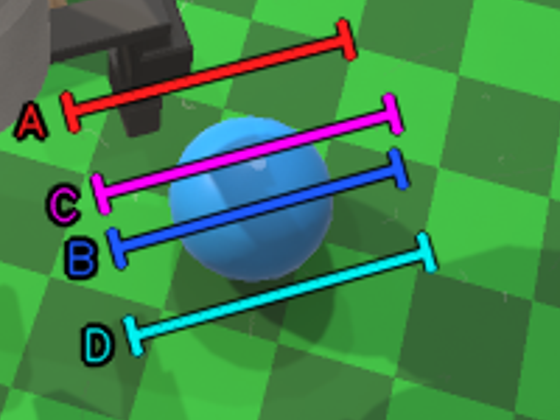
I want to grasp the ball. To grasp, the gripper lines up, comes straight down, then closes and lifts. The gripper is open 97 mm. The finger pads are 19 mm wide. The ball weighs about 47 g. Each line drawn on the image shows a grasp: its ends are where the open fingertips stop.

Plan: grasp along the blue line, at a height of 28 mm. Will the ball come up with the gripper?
Yes
